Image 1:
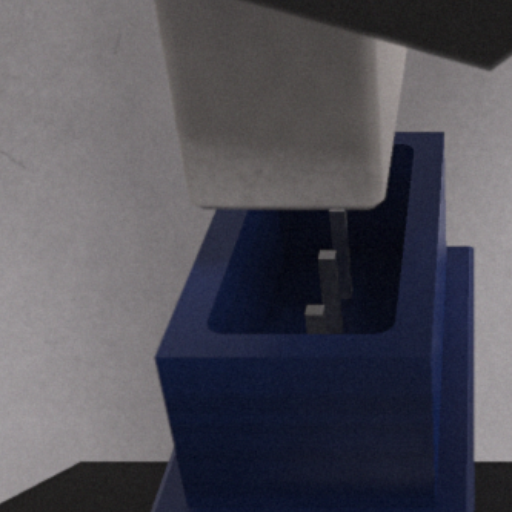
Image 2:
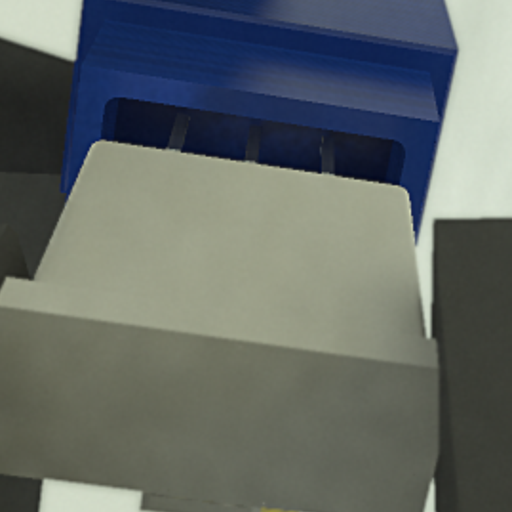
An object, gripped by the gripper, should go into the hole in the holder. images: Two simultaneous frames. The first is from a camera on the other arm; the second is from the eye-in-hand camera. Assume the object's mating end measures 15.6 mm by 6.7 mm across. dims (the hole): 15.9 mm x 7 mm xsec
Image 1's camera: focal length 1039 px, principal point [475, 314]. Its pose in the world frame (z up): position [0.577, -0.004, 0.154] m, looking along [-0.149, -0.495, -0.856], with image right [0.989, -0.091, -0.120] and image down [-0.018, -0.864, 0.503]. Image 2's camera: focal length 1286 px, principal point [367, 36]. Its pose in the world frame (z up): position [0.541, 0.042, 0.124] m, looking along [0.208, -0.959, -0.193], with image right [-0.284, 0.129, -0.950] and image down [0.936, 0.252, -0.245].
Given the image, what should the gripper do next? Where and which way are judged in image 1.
It's lined up and straight, so guide it straight in.
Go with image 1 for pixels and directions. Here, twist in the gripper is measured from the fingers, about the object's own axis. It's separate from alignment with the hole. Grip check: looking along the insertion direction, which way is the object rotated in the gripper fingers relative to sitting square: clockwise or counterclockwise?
Clockwise
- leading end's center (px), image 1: [314, 118]
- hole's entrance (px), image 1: [324, 225]
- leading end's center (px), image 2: [242, 222]
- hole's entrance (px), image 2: [248, 179]
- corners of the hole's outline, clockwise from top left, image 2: [105, 94], [408, 142], [384, 259], [90, 215]
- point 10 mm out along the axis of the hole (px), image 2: [235, 273]
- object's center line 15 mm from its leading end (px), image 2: [217, 404]
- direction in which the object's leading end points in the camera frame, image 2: [-0.03, -0.33, 0.95]
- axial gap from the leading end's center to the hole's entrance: 4.9 mm
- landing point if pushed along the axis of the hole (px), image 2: [249, 179]
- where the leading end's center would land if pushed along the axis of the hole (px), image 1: [324, 224]
